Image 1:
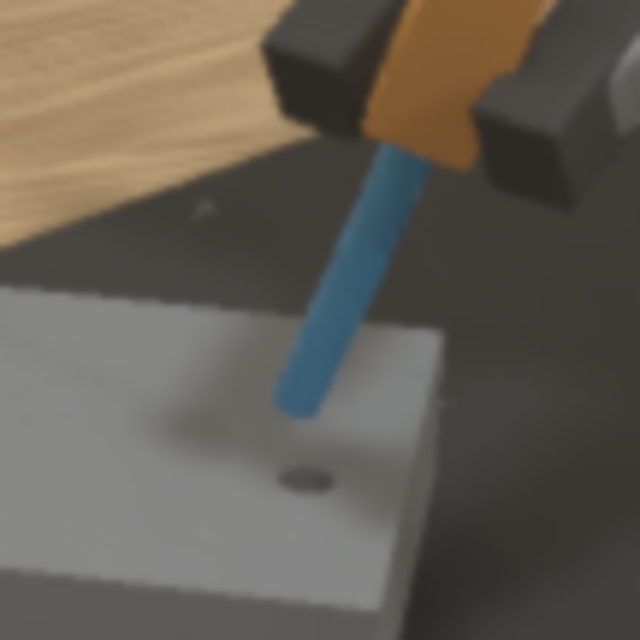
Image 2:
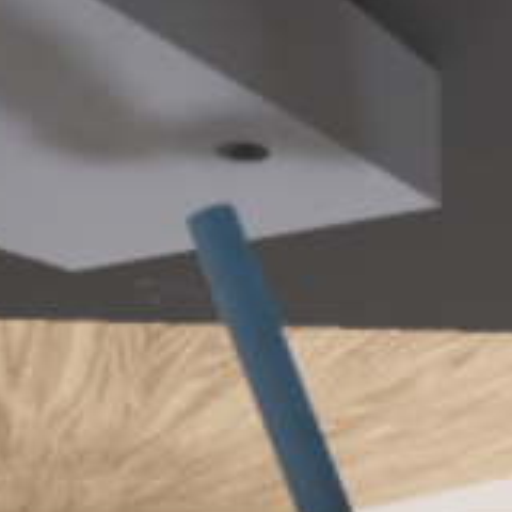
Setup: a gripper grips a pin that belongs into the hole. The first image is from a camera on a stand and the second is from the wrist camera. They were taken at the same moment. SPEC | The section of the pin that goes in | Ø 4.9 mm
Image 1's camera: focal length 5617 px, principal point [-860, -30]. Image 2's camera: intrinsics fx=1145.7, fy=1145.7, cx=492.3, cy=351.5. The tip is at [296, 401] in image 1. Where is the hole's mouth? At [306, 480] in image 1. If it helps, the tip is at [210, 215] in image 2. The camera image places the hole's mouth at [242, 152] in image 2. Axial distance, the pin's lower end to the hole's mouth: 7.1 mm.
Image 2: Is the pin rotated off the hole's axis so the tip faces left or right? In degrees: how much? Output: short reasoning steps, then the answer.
Tip at [210, 215]
20 mm back along its center line: [283, 403]
If it were straight, that would be at [204, 418]
The difference has a component of 77.7 px right
At about 10.78 px/mm, that's 77.7 / 10.78 = 7.2 mm
Its back end leans asin(7.2 / 20) = 21° that way, so its tip points left
=> Left, 21°
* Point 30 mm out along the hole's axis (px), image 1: [319, 201]
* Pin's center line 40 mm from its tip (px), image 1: [434, 94]
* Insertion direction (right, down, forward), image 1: [0.04, 0.92, 0.38]
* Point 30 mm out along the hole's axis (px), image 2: [236, 449]
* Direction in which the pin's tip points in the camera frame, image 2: [-0.38, -0.91, 0.14]
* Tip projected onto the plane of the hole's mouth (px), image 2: [212, 146]
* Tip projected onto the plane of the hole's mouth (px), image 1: [293, 466]
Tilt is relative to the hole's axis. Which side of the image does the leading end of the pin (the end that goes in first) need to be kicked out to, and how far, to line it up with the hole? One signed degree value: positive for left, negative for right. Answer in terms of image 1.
-17°
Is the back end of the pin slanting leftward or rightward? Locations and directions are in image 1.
It slants rightward.
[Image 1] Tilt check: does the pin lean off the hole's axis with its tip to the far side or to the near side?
Far side
